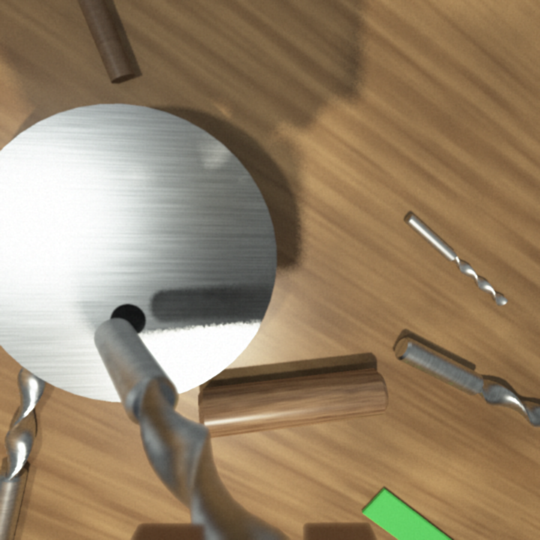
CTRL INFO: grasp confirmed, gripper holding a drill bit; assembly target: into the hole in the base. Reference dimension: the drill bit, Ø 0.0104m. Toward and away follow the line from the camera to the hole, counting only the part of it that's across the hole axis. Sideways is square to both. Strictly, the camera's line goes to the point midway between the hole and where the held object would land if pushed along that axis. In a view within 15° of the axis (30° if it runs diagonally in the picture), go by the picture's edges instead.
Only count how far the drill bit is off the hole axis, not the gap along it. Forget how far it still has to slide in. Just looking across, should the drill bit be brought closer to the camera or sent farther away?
farther away
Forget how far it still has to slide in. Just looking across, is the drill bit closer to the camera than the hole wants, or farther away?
closer
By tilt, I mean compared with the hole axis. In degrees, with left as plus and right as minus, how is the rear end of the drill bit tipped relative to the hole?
-19°
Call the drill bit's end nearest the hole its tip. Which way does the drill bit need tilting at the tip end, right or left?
Right
